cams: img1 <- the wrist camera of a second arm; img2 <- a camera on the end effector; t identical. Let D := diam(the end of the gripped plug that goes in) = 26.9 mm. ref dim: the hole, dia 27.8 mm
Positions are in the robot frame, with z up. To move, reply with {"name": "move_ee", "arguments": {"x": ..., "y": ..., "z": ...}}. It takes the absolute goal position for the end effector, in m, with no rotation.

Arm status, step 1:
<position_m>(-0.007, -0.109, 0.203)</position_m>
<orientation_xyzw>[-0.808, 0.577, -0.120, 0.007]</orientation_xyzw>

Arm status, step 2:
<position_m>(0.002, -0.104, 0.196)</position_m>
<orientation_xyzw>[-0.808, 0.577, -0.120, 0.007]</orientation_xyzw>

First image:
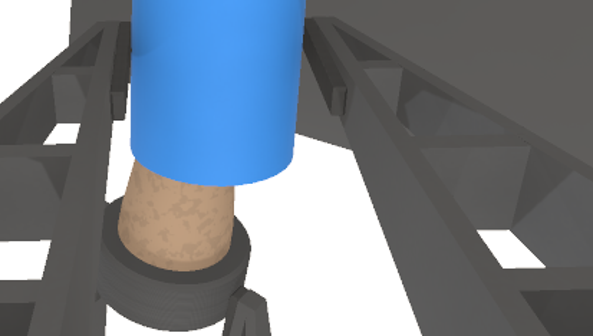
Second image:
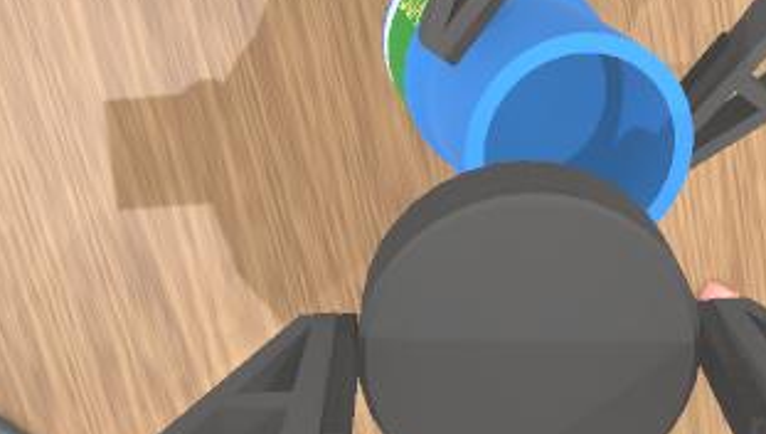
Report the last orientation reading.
[-0.808, 0.577, -0.120, 0.007]
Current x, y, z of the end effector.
(0.002, -0.104, 0.196)
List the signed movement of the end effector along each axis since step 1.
(0.009, 0.005, -0.007)
